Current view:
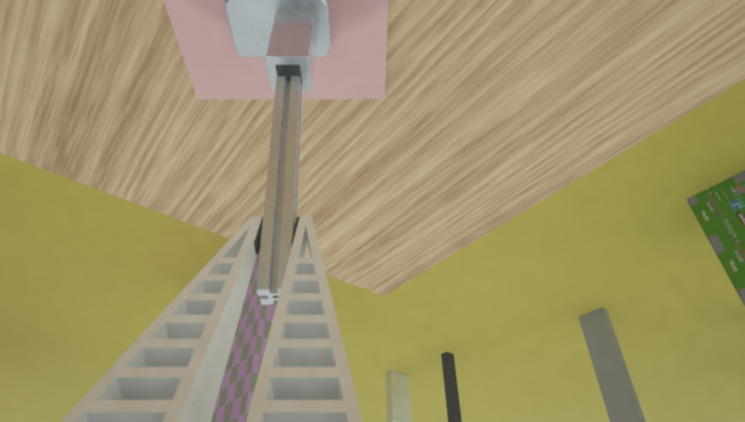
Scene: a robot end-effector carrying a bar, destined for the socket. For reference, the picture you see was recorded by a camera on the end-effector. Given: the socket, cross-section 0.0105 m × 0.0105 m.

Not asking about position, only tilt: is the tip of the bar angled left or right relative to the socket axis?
left
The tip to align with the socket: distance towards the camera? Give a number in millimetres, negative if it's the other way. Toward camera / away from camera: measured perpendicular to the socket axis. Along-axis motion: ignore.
4
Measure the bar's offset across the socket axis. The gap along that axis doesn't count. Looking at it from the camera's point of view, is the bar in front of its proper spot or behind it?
behind
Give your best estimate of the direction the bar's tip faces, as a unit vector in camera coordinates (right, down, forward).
[-0.05, -0.79, 0.61]
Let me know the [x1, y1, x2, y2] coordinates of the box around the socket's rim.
[275, 64, 302, 85]
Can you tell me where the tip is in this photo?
(289, 85)
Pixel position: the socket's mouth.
(289, 75)
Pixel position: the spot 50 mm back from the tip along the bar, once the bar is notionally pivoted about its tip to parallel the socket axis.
(276, 169)
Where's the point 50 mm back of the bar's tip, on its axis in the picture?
(283, 172)
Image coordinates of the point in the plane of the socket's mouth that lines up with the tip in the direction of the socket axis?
(290, 82)
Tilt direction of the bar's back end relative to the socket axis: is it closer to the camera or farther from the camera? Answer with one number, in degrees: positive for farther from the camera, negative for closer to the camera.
1
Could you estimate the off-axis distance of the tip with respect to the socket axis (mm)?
4 mm
